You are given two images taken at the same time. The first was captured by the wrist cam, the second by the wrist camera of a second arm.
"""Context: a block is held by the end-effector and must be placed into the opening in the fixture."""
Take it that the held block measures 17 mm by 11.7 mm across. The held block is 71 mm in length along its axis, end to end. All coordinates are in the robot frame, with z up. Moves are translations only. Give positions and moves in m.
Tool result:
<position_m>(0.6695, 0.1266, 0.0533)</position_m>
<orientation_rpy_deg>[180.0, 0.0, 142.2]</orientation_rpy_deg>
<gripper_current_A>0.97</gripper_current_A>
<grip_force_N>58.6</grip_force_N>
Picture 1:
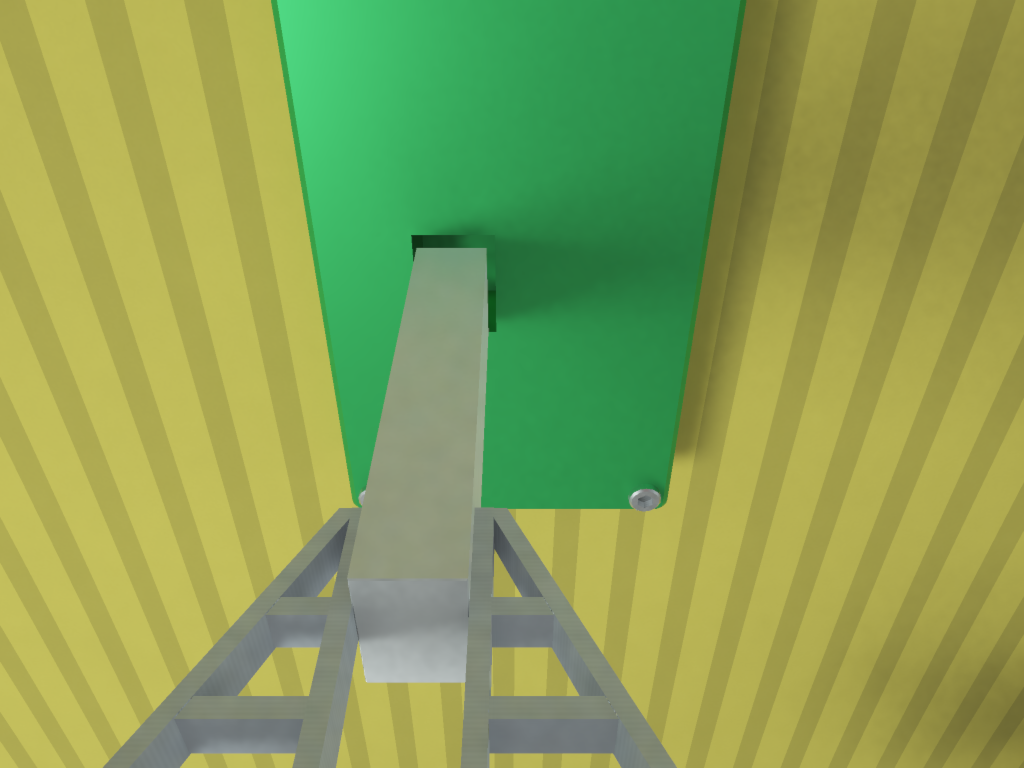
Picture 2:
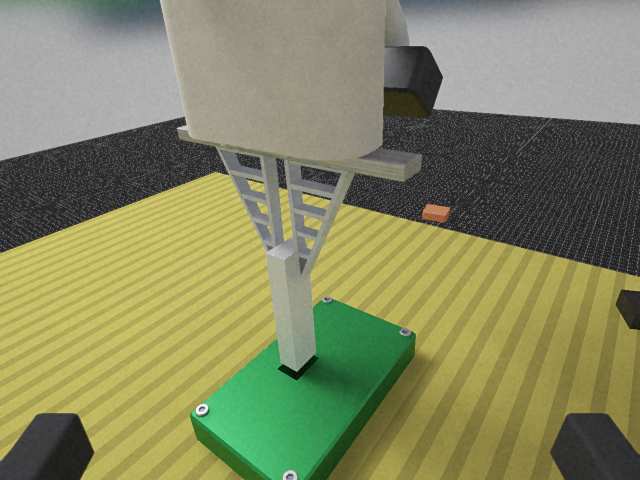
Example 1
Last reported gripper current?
0.97 A

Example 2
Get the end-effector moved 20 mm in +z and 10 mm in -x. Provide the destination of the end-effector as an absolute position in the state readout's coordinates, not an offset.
(0.6595, 0.1266, 0.0733)
